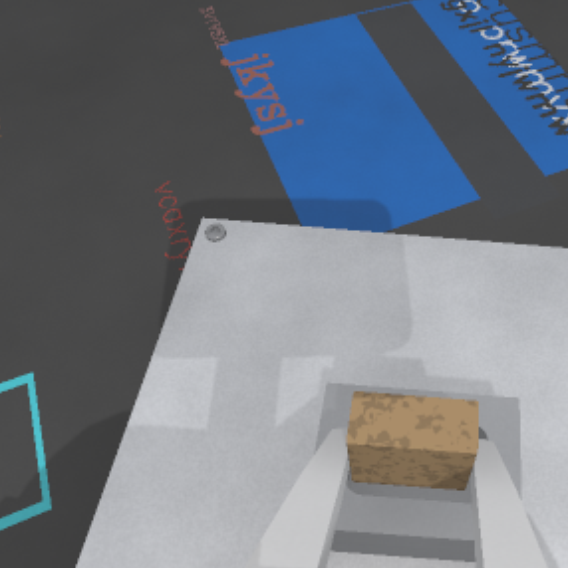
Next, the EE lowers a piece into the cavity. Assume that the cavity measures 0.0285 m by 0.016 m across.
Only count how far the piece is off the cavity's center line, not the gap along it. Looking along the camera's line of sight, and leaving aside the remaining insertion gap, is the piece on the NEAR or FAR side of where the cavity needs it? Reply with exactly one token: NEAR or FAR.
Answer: NEAR
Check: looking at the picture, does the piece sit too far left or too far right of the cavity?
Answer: Too far left
